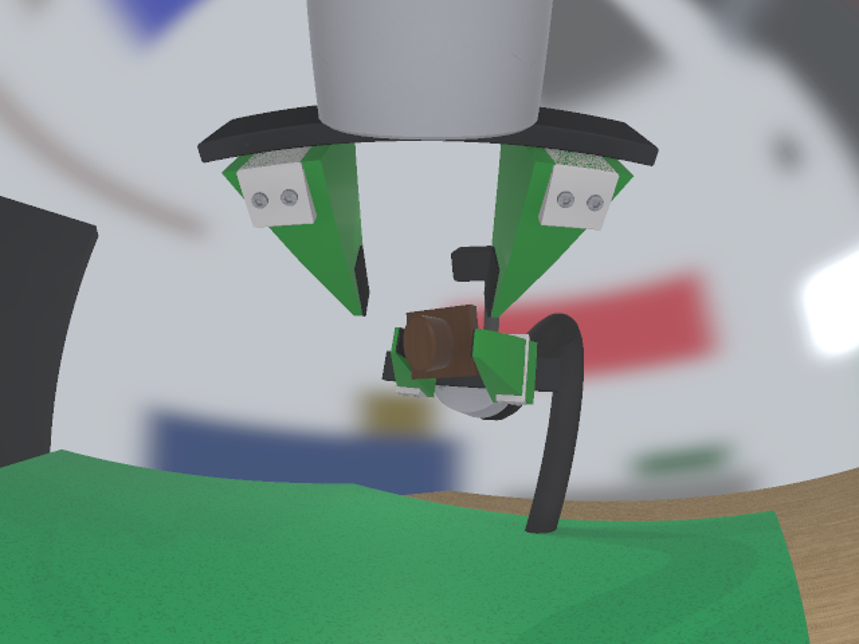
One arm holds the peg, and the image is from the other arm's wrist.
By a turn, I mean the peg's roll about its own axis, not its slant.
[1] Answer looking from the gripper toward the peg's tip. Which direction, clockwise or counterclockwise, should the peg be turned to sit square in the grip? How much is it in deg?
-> Counterclockwise, 7°
